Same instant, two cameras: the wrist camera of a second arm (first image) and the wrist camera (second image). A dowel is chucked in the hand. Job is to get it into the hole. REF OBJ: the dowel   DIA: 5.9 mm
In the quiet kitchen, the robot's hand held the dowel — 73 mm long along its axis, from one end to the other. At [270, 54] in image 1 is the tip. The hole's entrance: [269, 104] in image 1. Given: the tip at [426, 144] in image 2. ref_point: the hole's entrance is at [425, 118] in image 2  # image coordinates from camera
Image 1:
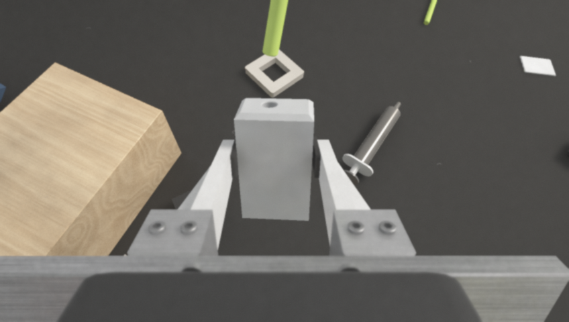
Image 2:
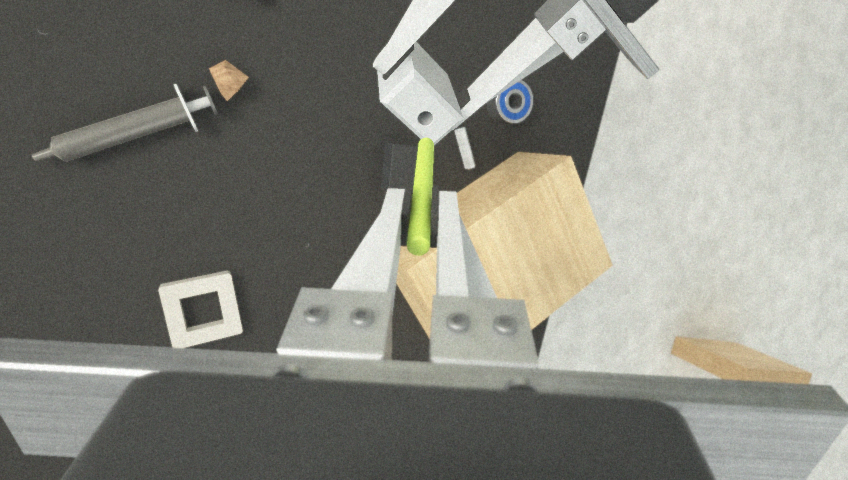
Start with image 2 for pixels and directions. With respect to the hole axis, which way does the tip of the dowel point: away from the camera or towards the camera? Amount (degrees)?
9° away
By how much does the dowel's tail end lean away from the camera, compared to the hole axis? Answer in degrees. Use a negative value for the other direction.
-9
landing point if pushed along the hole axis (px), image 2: [421, 121]
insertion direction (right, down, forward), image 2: [-0.09, -0.62, 0.78]
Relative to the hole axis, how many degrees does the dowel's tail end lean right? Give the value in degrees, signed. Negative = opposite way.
-6
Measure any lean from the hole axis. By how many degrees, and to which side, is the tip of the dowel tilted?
6° to the right
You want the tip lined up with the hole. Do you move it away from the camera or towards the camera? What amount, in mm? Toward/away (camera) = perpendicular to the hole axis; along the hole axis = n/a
1 mm towards
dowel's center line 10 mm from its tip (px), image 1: [274, 27]
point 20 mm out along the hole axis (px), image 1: [268, 55]
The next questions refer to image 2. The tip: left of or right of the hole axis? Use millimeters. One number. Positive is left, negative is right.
2
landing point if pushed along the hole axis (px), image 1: [270, 102]
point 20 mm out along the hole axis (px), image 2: [431, 142]
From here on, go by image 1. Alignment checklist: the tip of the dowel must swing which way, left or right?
right
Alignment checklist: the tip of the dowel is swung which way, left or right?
left
